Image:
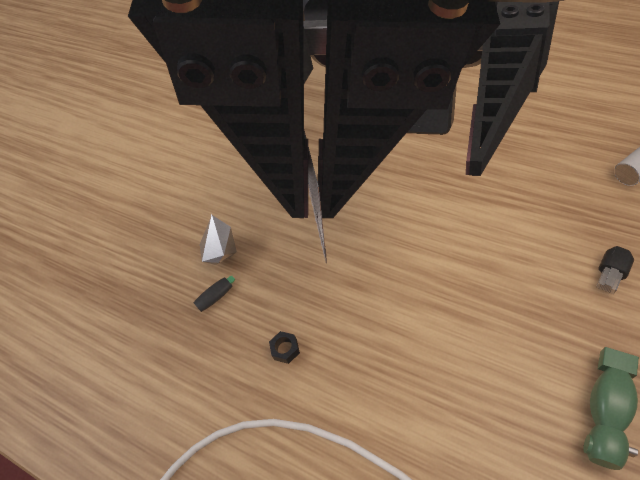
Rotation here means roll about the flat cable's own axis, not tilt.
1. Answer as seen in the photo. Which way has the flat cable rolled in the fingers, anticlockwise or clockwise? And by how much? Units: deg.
Anticlockwise, 12°
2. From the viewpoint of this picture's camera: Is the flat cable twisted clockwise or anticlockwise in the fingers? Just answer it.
Anticlockwise
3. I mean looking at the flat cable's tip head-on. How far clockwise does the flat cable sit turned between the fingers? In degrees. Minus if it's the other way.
+12
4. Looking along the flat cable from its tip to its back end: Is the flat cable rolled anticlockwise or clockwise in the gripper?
Clockwise
